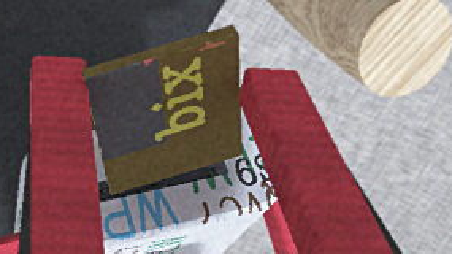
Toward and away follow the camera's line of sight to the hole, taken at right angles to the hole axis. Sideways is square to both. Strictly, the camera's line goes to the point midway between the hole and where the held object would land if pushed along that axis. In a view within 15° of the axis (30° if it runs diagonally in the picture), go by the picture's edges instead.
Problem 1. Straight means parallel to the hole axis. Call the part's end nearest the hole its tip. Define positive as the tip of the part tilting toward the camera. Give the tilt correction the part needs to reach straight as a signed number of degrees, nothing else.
-3
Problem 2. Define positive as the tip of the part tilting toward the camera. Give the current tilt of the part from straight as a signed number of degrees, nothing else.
3
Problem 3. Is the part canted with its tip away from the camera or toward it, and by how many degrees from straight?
Tip toward the camera, 3°
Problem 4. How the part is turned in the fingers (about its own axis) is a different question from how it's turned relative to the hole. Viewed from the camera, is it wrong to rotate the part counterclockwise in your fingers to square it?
Yes
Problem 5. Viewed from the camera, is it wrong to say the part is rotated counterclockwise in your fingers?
No
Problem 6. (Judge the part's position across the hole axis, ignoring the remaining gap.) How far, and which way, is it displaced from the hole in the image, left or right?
1 mm right
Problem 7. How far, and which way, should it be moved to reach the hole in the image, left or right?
1 mm left
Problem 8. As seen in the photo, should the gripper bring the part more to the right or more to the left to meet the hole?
It should bring it more to the left.
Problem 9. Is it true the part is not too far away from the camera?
No
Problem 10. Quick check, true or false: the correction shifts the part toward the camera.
True
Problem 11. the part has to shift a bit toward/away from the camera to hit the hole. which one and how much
toward, 2 mm
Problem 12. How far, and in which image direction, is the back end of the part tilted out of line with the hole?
19° to the left
